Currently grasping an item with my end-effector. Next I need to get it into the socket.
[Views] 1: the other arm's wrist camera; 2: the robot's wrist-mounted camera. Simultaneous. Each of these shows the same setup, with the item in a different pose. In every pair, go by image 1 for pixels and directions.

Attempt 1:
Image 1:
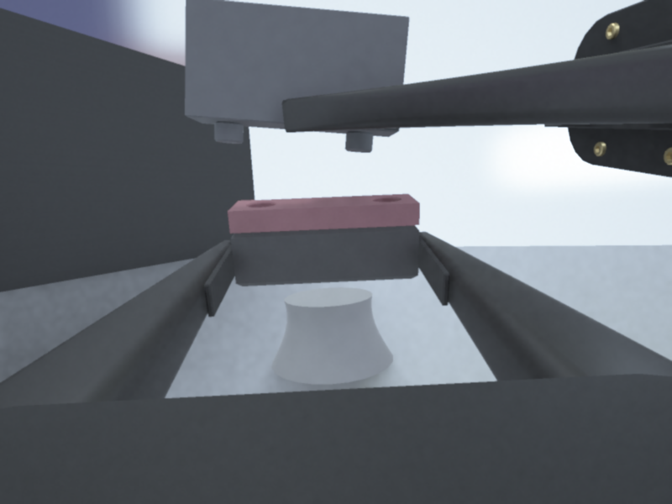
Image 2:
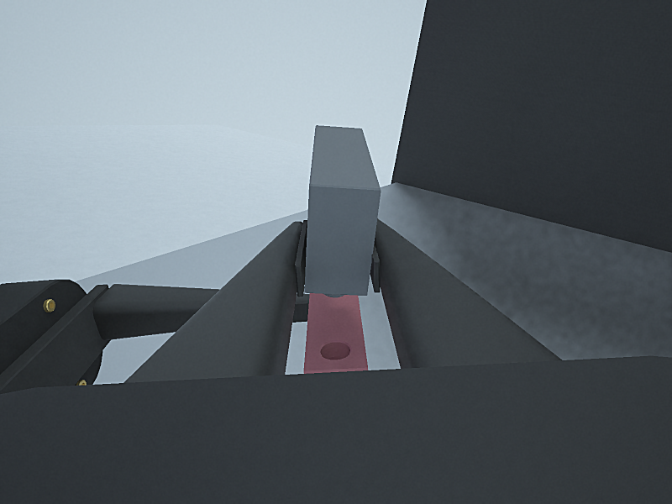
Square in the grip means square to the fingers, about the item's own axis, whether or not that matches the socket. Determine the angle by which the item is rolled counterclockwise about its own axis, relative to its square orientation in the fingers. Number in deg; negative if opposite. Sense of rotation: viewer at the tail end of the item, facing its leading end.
0
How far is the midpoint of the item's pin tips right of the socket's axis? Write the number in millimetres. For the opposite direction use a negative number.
-9
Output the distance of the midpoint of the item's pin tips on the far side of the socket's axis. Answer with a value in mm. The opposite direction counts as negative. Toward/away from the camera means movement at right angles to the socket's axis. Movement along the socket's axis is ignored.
1
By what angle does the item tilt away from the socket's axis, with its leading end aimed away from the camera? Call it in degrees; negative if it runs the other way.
-7
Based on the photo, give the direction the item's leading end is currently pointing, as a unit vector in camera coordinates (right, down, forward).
[-0.07, 0.98, 0.18]

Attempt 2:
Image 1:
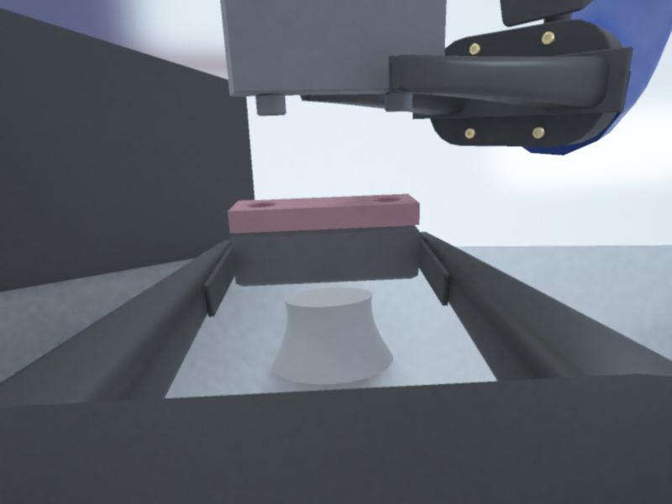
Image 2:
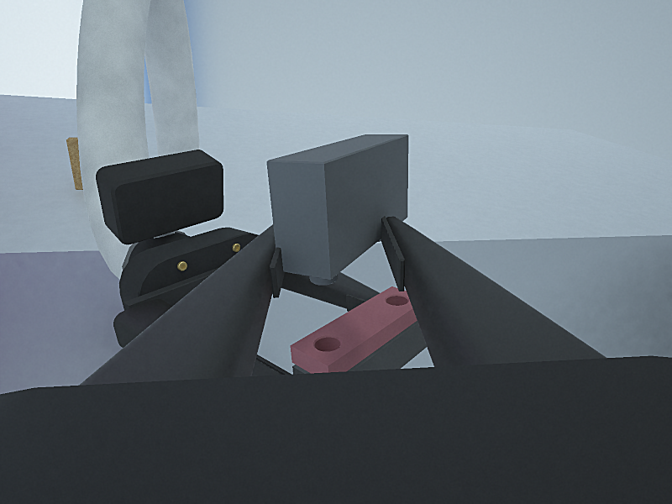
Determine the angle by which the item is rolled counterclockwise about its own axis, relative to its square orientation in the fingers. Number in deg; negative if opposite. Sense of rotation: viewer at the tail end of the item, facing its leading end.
-29
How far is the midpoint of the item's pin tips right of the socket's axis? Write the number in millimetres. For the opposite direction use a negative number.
6
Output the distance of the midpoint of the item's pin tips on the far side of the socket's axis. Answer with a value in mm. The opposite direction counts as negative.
0
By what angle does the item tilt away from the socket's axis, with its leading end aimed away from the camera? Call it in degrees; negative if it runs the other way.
0
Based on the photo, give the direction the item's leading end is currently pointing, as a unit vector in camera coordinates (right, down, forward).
[0.04, 0.95, 0.29]

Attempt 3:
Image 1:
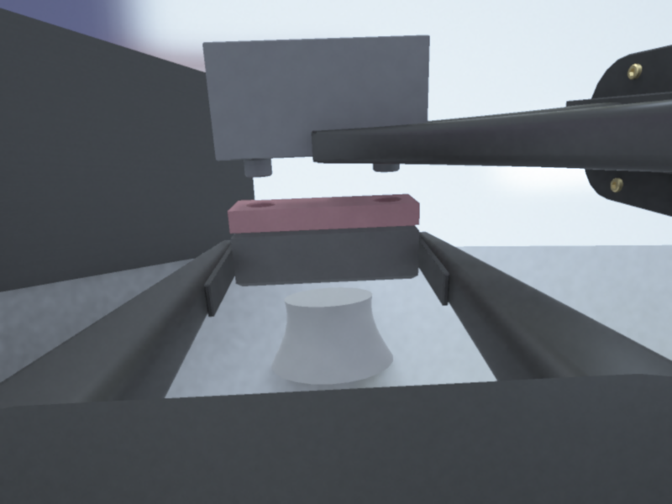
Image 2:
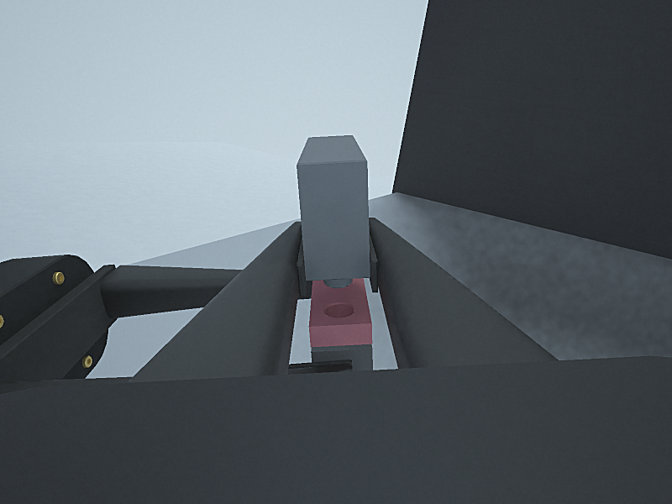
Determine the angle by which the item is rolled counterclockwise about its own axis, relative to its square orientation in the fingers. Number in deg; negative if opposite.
0
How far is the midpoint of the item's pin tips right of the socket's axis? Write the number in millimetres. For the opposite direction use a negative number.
0
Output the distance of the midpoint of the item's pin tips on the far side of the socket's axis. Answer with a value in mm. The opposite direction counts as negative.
0
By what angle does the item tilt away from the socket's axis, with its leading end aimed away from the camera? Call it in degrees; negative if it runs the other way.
0
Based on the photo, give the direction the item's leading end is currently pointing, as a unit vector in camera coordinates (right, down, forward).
[0.04, 0.95, 0.29]

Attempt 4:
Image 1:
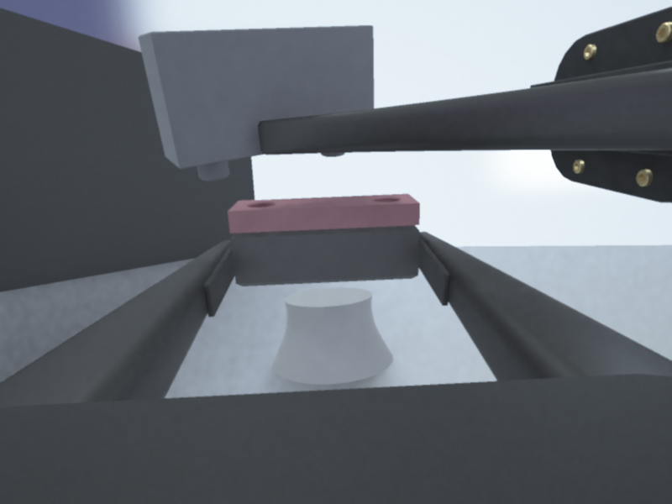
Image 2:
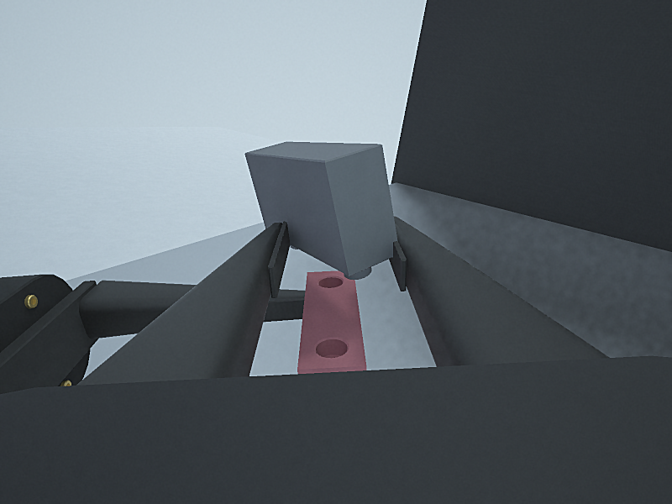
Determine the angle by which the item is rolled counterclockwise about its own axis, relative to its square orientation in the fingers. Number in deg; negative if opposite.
29
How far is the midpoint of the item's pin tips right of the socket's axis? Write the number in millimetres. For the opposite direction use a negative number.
-14
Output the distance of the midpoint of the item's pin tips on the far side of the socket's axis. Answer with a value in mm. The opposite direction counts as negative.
0
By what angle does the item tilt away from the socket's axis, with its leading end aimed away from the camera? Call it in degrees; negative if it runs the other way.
9
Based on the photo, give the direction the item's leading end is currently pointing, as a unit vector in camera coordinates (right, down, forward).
[0.05, 0.90, 0.44]

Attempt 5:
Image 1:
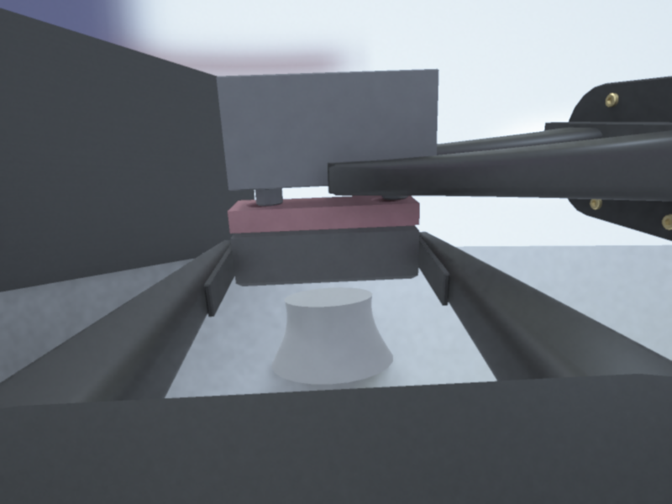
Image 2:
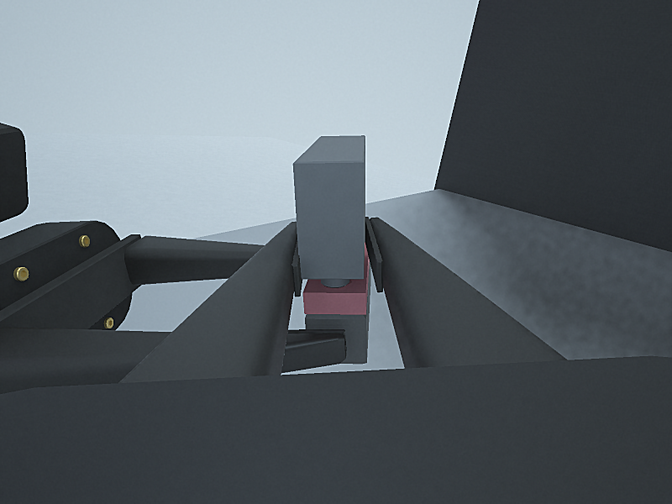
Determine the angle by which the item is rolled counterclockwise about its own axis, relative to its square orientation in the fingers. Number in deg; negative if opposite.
-5
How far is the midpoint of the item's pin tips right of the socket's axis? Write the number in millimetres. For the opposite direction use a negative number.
3
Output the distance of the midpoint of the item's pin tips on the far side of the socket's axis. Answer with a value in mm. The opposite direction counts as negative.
-1
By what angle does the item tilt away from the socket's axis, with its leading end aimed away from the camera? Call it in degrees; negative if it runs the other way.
-1
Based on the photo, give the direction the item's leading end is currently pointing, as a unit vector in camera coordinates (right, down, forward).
[0.04, 0.96, 0.28]

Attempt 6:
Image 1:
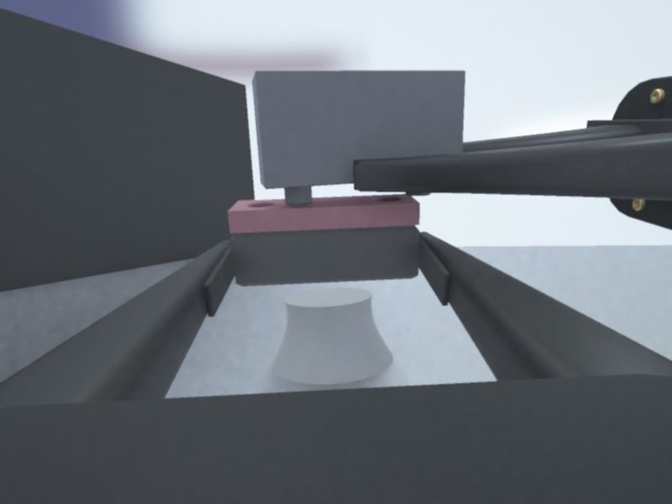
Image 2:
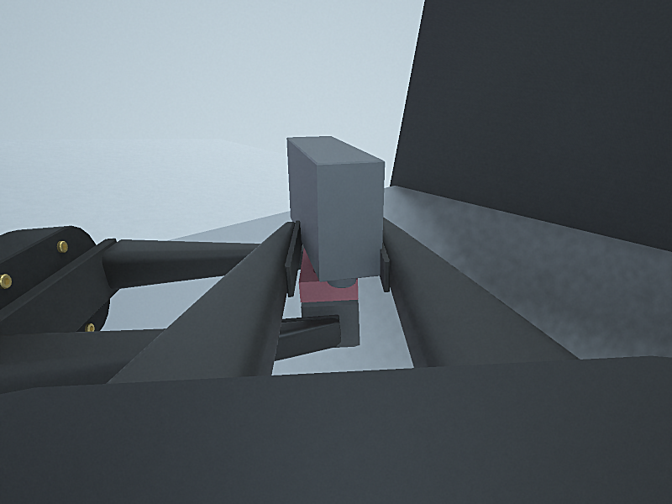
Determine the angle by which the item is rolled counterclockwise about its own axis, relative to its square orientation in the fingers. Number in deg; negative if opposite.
12
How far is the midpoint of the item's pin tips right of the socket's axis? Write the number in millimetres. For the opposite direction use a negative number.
12
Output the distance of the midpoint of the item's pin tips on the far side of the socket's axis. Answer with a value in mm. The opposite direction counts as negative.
0
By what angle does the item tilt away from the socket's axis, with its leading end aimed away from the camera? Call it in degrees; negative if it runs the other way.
-2
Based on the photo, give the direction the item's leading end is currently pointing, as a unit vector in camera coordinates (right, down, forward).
[0.04, 0.97, 0.26]
